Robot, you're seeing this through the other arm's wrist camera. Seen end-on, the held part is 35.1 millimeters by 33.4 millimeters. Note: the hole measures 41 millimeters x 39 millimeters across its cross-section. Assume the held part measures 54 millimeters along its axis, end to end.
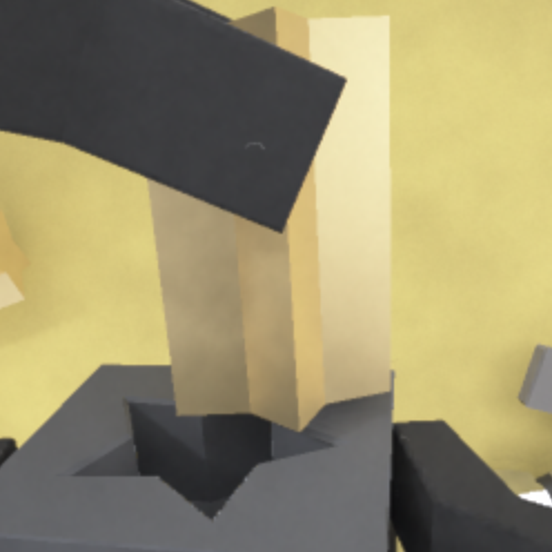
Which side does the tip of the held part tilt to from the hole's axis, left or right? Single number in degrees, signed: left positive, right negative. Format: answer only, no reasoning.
-1
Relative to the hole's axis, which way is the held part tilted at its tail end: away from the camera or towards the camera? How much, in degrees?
6° away
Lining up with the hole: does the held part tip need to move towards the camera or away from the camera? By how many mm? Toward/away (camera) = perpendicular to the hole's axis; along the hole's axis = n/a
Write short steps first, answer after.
Tip at [279, 392], hole at [203, 436]
Gap along the axis ≈ 1.8 mm
Pushed straight in, it lands at [280, 401]
Its miss has a component of 28.8 px away from the camera
Scale that way ≈ 2.79 px/mm
Offset = 28.8 / 2.79 = 10.3 mm
Answer: 10.3 mm towards
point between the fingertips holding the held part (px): [315, 136]
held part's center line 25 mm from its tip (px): [269, 241]
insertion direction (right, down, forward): [0.07, 0.88, 0.46]
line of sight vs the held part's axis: 71°
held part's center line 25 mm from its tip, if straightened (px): [272, 244]
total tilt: 6°
